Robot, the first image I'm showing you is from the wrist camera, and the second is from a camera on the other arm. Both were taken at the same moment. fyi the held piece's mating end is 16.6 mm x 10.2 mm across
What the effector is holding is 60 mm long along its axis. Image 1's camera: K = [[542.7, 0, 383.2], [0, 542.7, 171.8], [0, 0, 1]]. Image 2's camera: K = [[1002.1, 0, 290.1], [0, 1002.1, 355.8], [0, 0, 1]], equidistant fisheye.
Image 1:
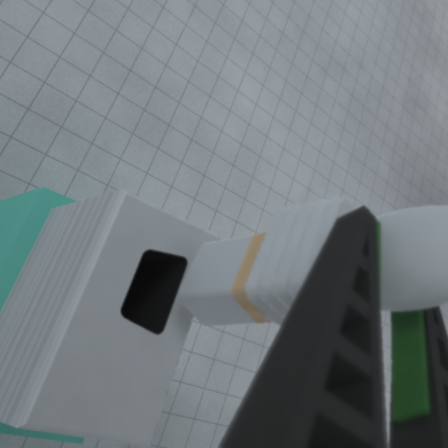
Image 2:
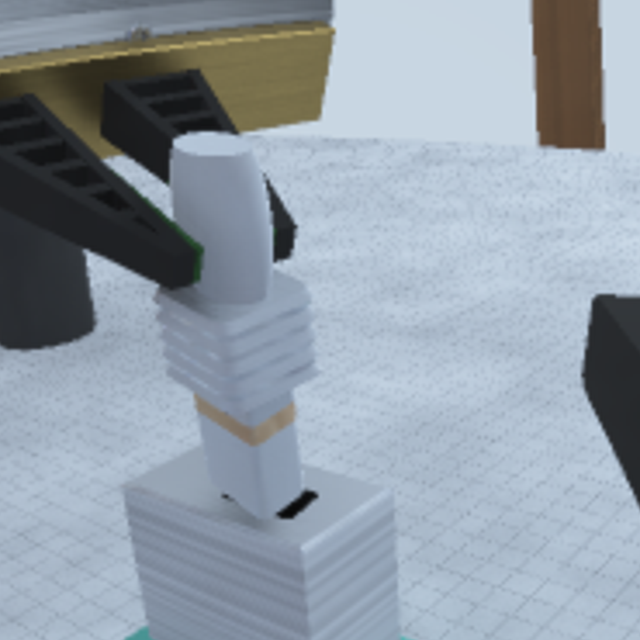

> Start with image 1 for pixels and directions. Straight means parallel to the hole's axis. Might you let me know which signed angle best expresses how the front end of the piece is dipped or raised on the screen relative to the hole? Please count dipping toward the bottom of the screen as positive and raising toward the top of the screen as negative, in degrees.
+3°
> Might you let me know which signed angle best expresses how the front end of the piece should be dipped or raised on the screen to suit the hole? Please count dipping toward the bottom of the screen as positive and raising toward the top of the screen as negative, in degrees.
-3°
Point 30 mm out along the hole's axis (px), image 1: [245, 285]
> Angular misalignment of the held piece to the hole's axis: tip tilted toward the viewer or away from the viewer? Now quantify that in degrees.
9° toward
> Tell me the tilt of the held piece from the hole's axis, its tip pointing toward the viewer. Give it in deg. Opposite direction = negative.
9
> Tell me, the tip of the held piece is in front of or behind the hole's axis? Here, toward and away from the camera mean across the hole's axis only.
Behind
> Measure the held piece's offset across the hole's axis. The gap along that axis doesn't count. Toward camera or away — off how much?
8.0 mm away from the camera.
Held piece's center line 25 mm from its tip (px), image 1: [298, 270]
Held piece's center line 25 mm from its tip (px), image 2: [240, 359]
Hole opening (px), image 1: [154, 288]
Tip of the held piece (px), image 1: [205, 281]
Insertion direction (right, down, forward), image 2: [0.09, 0.94, 0.34]
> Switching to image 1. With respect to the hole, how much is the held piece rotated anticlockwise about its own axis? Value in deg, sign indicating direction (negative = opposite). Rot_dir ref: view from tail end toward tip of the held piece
-12
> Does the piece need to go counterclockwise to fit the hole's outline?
Yes
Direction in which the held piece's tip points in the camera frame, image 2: [0.09, 0.87, 0.49]
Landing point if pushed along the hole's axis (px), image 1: [189, 282]
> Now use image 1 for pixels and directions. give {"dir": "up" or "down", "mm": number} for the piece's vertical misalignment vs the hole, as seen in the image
{"dir": "up", "mm": 1.1}
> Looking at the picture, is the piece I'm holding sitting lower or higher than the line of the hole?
higher
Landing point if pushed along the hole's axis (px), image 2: [261, 518]
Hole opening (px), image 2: [272, 496]
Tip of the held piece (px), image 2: [258, 488]
